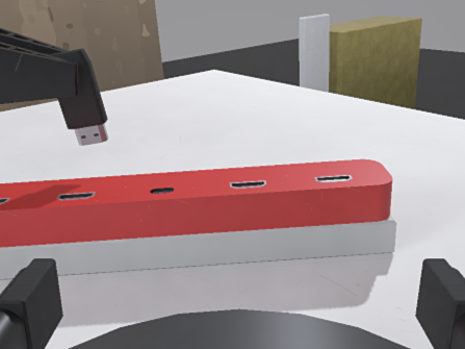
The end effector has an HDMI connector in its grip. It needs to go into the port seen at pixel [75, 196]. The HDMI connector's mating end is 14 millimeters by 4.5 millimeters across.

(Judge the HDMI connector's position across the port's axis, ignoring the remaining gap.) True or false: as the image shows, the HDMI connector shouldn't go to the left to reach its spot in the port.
False
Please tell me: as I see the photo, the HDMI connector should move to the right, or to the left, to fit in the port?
To the left
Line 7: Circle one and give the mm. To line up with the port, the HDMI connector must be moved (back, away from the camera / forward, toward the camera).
Forward, toward the camera, 25 mm
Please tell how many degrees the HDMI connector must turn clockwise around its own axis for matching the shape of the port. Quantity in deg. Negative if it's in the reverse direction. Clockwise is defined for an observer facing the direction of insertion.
-1
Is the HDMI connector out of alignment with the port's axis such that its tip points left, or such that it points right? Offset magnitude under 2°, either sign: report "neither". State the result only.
right
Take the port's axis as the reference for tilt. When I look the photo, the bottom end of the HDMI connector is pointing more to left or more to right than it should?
right
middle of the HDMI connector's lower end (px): [93, 142]
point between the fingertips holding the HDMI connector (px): [80, 75]
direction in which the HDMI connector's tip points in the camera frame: [0.17, 0.89, 0.42]
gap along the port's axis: 15 mm
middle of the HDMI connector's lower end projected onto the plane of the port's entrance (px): [99, 172]
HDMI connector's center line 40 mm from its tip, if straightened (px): [77, 57]
